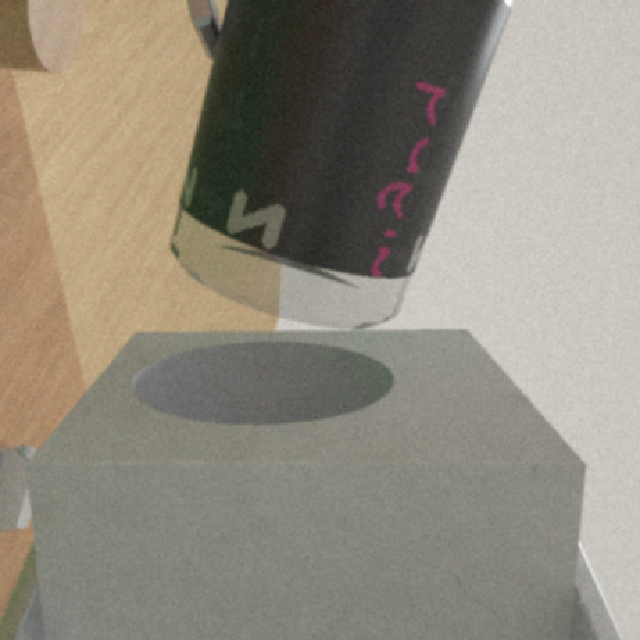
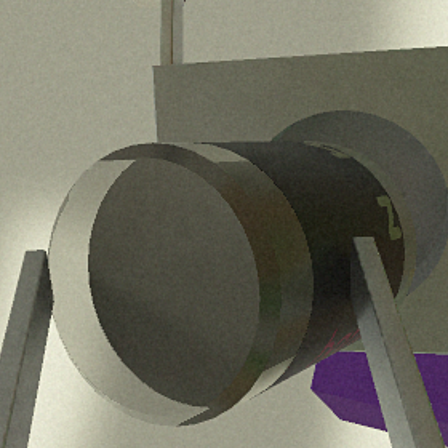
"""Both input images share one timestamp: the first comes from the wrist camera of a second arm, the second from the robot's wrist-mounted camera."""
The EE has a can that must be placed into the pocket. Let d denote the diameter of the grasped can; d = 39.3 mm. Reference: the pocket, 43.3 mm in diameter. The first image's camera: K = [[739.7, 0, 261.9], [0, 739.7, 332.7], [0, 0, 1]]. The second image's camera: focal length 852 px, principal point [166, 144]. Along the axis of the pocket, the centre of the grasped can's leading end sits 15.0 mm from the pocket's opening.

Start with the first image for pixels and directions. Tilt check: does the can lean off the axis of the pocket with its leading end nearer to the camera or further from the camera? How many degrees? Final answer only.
further, 6°
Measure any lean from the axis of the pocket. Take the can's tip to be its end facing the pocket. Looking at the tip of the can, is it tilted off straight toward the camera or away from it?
Away
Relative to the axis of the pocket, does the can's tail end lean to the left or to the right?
right
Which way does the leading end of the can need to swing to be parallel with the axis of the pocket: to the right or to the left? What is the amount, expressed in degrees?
right, 17°
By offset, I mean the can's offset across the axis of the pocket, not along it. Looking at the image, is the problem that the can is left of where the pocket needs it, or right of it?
It's right of it.
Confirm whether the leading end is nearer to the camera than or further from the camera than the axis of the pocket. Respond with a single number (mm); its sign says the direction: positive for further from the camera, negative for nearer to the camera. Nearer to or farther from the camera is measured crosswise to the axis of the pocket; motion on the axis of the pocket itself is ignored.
+3.2
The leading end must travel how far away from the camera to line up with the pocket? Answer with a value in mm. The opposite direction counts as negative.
-3.2
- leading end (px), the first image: [282, 283]
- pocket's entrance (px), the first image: [262, 376]
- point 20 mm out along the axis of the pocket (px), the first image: [260, 257]
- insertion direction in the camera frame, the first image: [0.02, 0.97, 0.26]
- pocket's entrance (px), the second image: [343, 212]
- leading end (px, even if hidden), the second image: [320, 241]
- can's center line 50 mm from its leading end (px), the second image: [184, 275]
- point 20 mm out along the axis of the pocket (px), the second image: [335, 229]
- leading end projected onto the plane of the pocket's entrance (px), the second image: [327, 228]
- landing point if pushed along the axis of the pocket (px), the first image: [283, 369]
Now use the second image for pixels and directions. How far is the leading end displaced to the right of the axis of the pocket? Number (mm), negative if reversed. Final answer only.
-3.2
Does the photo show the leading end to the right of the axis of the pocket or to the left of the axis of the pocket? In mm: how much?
left, 3.2 mm
